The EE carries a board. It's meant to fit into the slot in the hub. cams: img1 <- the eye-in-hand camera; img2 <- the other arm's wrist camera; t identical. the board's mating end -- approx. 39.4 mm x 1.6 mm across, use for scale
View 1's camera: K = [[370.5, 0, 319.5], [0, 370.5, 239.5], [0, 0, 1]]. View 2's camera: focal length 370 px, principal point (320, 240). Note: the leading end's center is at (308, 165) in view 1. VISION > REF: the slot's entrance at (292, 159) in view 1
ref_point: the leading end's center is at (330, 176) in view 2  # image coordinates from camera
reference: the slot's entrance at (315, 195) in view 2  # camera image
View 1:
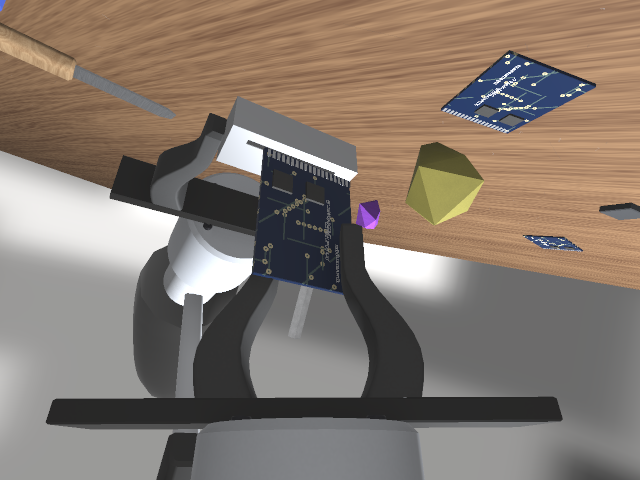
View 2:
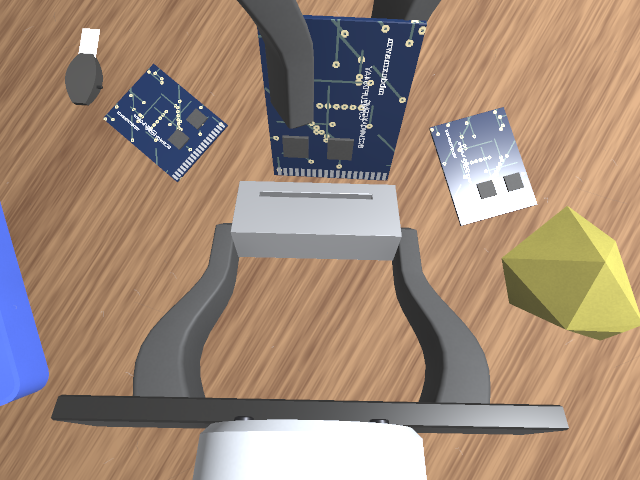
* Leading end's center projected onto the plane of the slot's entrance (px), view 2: (330, 186)
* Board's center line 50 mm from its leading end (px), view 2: (340, 30)

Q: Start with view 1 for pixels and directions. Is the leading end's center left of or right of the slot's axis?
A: Right

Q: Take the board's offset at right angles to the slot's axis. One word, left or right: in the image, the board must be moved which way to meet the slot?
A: left
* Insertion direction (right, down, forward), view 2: [-0.02, 0.55, 0.84]
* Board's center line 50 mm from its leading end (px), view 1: (307, 278)

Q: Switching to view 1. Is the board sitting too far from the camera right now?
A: No

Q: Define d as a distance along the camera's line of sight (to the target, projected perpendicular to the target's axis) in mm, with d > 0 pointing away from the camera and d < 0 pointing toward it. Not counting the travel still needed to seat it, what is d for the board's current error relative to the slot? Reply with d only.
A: -1.8
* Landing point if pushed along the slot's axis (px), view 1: (308, 156)

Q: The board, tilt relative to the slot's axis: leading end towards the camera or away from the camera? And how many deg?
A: 0.0 degrees
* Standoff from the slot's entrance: 4.9 mm

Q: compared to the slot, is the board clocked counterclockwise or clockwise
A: clockwise

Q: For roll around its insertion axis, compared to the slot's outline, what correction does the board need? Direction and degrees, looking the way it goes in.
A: Counterclockwise 1.8°
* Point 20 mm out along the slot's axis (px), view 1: (291, 197)
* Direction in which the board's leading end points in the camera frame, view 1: [-0.01, -0.87, 0.50]

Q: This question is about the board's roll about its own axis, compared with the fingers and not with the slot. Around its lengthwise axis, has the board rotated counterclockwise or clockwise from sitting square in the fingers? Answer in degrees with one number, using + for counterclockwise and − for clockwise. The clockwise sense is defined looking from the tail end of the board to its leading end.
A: -30.0
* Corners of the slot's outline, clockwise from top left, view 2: (259, 191), (371, 194), (372, 198), (259, 196)
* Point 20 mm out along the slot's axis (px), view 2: (316, 153)

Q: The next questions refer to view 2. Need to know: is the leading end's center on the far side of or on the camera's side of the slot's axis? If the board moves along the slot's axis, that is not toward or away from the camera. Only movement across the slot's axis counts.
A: Far side
